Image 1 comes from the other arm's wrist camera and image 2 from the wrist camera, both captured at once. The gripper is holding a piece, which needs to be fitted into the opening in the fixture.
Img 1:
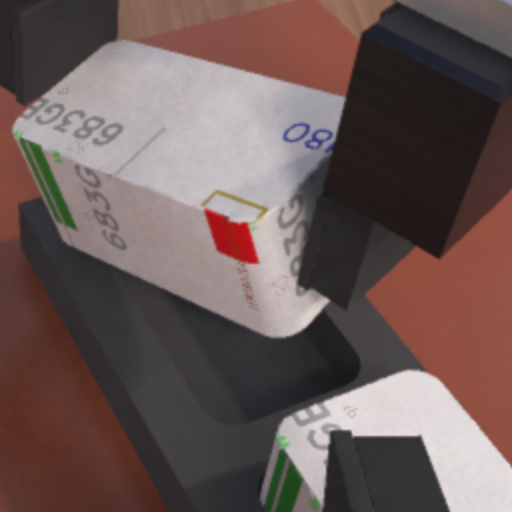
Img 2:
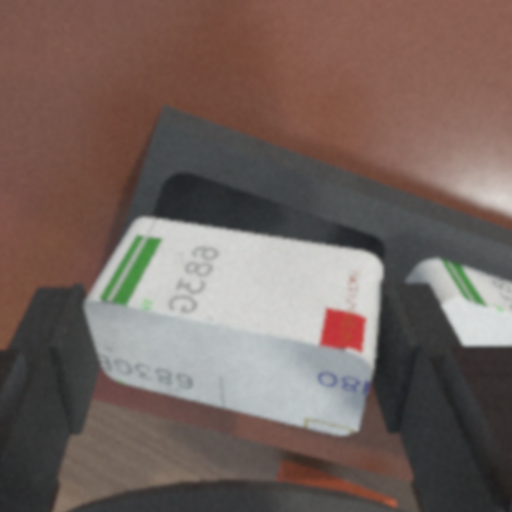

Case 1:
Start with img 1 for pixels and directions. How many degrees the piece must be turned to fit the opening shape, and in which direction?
22° clockwise
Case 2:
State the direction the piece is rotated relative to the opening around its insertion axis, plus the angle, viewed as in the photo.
counterclockwise, 22°
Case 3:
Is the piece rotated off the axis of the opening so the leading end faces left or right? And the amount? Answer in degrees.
Right, 19 degrees
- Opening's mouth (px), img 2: (261, 255)
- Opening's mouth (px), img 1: (215, 286)
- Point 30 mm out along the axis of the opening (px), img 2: (270, 342)
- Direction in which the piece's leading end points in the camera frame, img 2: [0.29, -0.65, 0.70]
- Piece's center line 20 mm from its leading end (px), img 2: (225, 351)
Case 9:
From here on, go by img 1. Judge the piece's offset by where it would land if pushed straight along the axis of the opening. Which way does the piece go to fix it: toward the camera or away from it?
Toward the camera, 2 mm.
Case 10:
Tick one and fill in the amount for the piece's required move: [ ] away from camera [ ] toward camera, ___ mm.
Toward camera, 2 mm
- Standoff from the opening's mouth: 10 mm
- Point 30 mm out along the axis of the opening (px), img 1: (236, 153)
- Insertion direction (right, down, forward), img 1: [-0.04, 0.63, 0.78]
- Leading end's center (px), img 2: (250, 279)
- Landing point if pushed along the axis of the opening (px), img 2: (248, 253)
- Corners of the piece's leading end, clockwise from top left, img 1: (51, 237), (150, 144), (395, 228), (288, 347)
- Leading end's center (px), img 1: (211, 233)
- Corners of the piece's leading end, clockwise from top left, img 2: (129, 214), (386, 253), (367, 341), (146, 298)
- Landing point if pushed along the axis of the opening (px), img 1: (205, 275)
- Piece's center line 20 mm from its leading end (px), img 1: (181, 140)
